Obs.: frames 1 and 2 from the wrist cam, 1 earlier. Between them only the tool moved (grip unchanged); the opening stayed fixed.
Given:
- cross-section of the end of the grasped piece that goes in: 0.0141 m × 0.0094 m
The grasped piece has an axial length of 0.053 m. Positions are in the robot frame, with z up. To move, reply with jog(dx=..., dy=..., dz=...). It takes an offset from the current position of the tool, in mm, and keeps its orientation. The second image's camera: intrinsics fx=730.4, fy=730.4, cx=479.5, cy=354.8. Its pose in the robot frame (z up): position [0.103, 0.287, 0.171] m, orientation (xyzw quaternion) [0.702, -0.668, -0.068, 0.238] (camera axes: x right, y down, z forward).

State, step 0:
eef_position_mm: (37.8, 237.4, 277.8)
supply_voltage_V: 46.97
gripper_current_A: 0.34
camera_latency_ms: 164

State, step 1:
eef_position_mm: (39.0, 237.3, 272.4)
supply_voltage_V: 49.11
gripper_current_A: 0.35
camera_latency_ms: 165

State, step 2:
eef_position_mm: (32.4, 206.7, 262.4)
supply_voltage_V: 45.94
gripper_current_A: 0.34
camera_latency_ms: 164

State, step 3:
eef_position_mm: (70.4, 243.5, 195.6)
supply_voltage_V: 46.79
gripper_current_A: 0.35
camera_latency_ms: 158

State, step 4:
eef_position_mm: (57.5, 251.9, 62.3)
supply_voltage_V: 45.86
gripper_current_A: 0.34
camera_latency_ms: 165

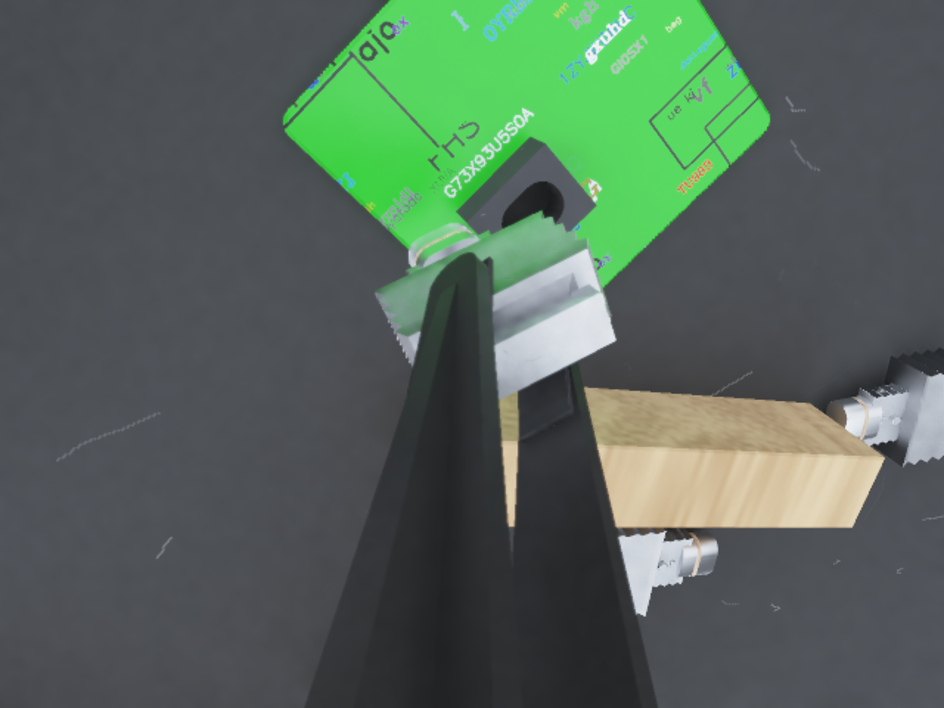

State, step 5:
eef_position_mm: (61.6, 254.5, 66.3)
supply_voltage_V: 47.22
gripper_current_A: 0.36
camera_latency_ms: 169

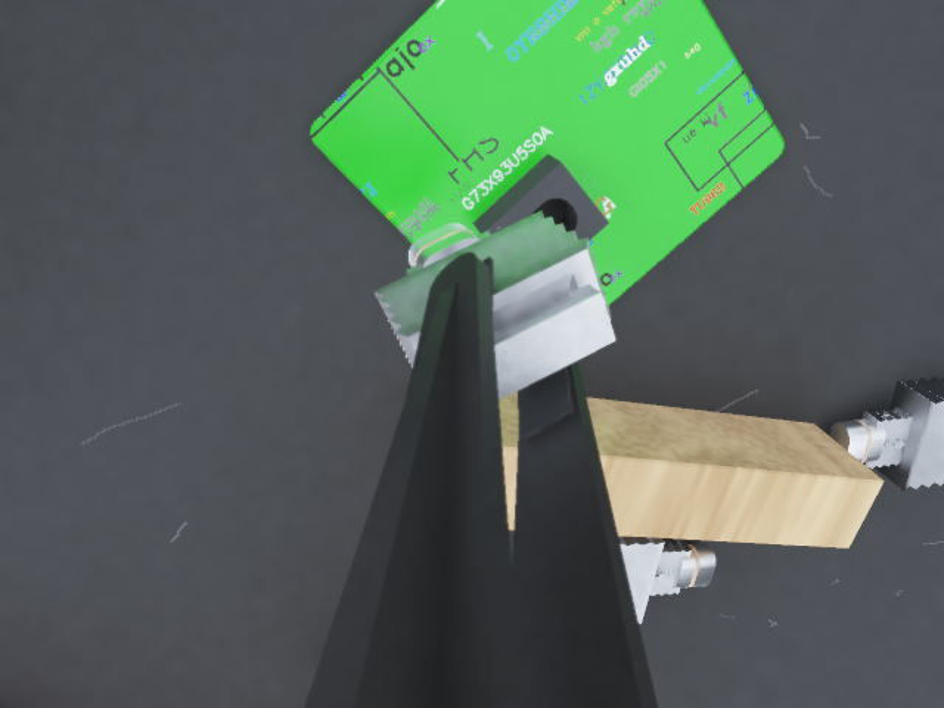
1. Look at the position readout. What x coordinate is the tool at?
61.6 mm
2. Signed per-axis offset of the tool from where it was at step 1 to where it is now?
(22.6, 17.2, -206.1)
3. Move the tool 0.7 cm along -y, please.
jog(dx=0.0, dy=-7.0, dz=0.0)
